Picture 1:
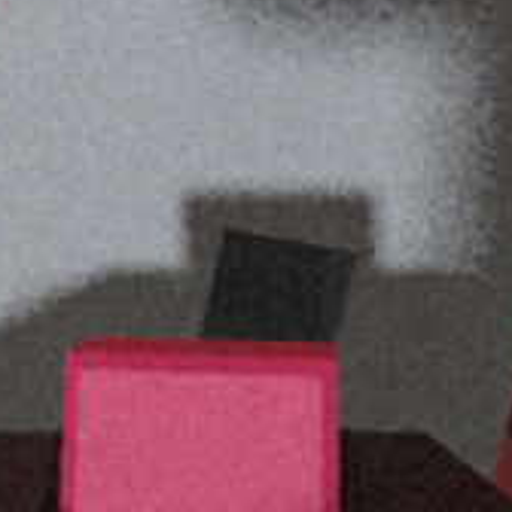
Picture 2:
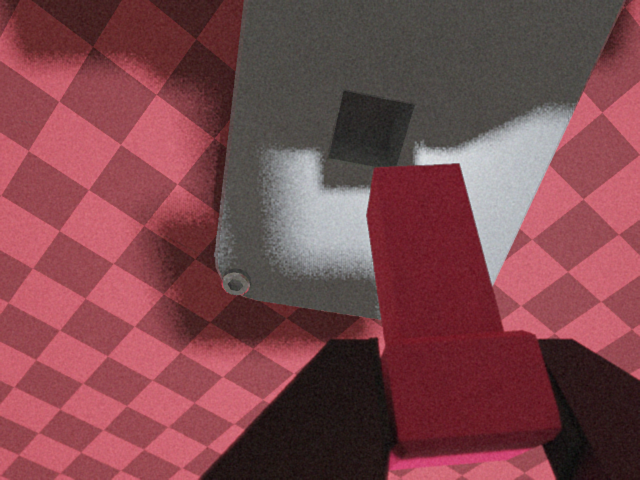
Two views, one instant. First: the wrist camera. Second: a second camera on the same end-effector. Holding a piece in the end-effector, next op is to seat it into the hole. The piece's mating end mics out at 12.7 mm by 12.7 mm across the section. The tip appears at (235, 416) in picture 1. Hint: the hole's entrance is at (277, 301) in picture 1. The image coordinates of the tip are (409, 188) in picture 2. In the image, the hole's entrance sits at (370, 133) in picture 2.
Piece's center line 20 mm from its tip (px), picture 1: (218, 454)
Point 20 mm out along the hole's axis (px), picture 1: (287, 429)
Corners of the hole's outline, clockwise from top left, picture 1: (225, 229), (357, 254), (327, 370), (198, 347)
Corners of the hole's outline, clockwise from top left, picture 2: (343, 91), (415, 105), (395, 171), (328, 158)
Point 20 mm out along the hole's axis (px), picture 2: (380, 180)
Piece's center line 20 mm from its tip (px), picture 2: (433, 308)
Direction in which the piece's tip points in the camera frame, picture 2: [-0.08, -0.87, 0.49]
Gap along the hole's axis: 20 mm
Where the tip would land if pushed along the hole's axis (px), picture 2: (394, 140)
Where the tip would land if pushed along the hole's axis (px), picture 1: (231, 288)

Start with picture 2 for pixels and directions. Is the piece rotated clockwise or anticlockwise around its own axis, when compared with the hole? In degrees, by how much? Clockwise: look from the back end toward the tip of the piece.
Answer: Anticlockwise, 12°

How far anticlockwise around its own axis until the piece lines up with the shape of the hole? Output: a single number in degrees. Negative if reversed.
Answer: -12

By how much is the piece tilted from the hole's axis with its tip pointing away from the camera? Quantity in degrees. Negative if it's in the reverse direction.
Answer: -28

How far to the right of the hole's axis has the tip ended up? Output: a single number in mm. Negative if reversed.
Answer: 4

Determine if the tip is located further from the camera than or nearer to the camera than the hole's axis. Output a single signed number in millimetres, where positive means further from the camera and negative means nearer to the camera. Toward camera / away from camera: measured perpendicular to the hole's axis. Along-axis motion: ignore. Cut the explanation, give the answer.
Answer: 3
